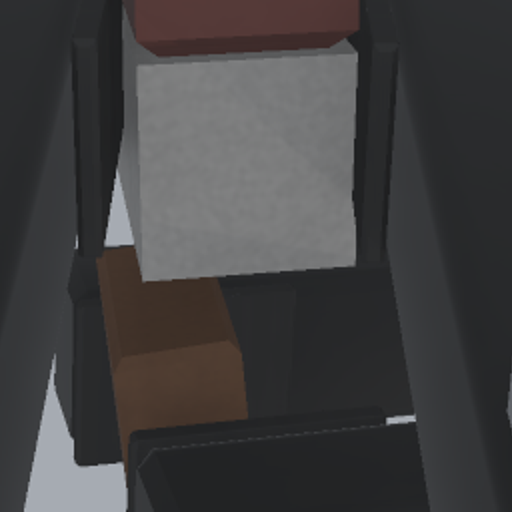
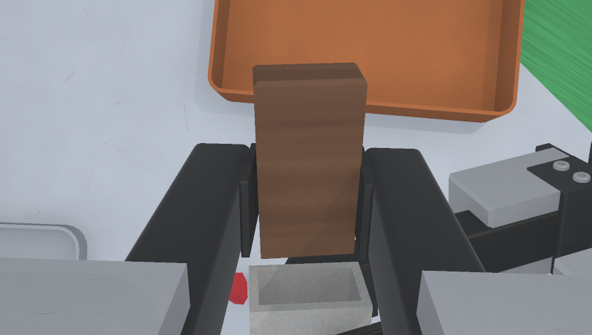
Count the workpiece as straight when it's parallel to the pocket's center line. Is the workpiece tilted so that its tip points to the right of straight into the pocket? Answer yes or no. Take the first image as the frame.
no
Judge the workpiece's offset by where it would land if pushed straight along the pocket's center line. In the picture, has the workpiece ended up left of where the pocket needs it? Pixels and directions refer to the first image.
Yes
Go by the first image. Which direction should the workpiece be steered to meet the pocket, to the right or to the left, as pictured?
It should be steered to the right.
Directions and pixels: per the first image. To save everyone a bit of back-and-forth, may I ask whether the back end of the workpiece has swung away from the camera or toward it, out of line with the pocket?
Away
